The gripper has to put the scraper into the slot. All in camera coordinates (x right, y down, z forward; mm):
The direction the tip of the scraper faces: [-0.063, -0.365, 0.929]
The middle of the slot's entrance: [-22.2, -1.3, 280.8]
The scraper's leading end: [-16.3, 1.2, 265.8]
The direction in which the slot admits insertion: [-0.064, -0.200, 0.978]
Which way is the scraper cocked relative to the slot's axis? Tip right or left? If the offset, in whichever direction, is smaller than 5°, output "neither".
neither
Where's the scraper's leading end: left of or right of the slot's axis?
right
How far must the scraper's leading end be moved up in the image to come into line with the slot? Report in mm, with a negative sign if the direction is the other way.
-0.5
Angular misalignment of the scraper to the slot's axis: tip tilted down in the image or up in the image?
up
